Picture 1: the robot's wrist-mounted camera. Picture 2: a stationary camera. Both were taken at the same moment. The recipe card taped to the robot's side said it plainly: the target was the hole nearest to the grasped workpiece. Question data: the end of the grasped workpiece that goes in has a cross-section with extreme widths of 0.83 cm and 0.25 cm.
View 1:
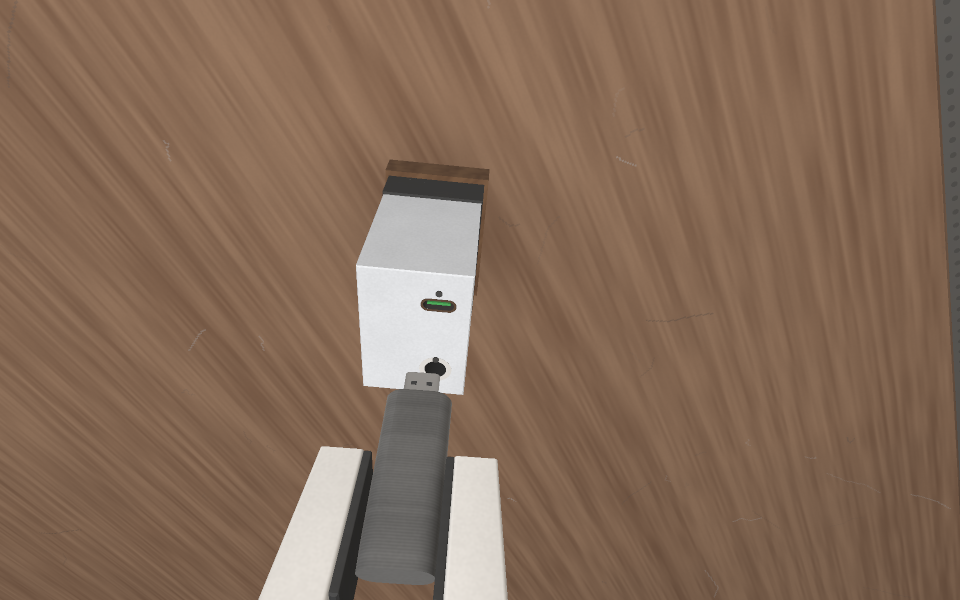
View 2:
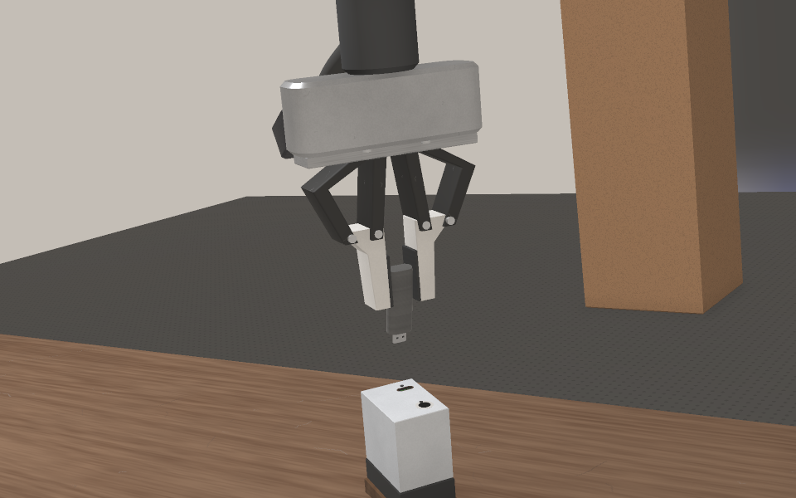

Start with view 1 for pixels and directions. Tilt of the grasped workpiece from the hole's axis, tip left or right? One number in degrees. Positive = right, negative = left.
-1.5
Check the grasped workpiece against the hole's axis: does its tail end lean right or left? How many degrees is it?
Right, 1.5°
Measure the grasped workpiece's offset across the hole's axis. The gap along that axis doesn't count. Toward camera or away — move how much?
1.1 mm away from the camera.
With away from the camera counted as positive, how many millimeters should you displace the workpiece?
1.1 mm
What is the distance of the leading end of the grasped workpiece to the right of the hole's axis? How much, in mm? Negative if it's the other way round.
-0.9
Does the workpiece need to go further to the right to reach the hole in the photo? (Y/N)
Y
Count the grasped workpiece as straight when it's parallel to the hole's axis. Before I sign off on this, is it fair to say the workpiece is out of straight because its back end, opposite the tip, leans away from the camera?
Yes
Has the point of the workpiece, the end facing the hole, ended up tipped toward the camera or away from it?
Toward the camera
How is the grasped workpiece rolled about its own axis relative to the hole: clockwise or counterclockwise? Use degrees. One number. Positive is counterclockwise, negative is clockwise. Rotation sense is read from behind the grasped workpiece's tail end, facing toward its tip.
0.5
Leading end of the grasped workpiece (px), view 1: (423, 375)
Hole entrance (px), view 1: (438, 305)
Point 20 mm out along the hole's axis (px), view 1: (430, 354)
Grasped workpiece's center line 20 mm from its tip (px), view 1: (412, 449)
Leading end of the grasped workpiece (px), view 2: (399, 341)
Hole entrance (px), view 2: (405, 388)
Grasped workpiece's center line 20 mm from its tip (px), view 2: (399, 310)
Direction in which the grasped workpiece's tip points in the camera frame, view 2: [0.00, 0.91, 0.41]
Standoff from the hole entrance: 28.8 mm
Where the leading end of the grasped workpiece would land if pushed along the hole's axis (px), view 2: (402, 388)
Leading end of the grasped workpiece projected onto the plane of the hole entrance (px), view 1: (435, 302)
